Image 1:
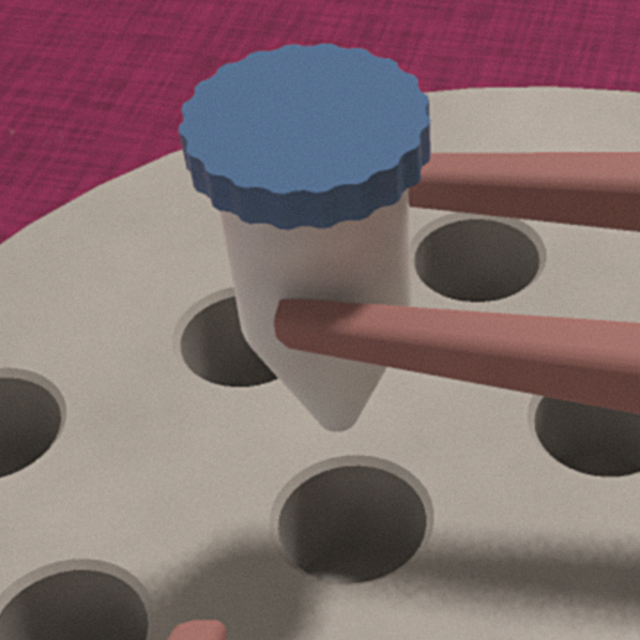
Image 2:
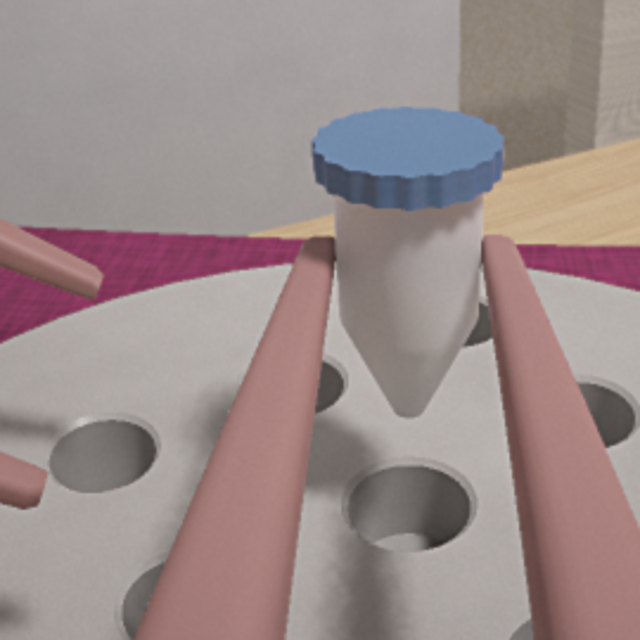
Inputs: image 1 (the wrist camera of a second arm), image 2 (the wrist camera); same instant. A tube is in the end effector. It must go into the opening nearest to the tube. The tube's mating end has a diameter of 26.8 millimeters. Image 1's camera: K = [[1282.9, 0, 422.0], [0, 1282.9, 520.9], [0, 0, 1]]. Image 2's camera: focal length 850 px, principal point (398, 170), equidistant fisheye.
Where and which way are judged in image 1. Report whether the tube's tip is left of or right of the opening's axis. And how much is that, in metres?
0.0005 m left
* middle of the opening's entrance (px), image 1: (351, 517)
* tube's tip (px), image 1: (338, 417)
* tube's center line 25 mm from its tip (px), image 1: (326, 307)
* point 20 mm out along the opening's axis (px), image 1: (344, 447)
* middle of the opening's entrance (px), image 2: (409, 502)
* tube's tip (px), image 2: (409, 408)
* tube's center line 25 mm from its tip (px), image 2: (408, 307)
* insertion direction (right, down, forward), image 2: [0.01, 0.92, 0.40]
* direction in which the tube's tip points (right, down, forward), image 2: [0.01, 0.92, 0.40]
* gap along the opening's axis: 0.0275 m
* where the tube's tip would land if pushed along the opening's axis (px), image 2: (409, 500)
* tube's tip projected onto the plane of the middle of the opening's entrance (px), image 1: (348, 517)
